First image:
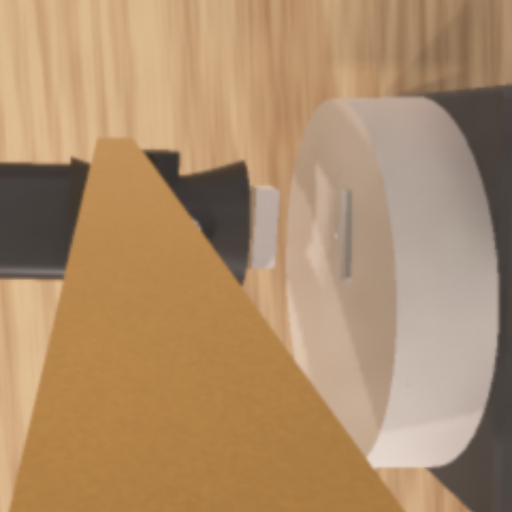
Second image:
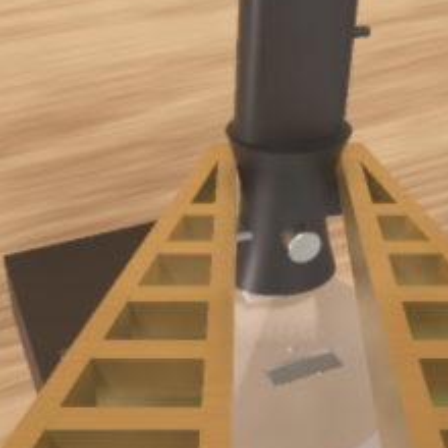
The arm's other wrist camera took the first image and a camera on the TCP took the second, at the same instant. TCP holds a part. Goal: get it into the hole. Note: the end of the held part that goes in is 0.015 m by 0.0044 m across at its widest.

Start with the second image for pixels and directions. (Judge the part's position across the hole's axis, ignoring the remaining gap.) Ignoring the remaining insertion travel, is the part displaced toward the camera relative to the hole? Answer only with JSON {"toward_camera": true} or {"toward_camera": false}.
{"toward_camera": false}

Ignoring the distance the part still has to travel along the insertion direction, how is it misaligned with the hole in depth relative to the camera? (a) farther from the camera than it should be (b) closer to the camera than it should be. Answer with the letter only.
a

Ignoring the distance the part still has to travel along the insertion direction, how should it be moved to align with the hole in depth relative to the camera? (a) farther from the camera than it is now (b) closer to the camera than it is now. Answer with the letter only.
b

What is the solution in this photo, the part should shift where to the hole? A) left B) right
B

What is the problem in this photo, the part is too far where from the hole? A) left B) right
A

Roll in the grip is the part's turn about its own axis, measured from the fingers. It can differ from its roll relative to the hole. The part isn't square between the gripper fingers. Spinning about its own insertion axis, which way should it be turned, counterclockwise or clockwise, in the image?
clockwise

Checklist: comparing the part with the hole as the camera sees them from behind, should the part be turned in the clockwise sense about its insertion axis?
No

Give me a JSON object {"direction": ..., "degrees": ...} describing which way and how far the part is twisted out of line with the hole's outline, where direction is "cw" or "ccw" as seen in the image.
{"direction": "cw", "degrees": 3}

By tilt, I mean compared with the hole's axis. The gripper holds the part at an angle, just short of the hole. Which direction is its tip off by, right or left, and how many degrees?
Left, 2 degrees
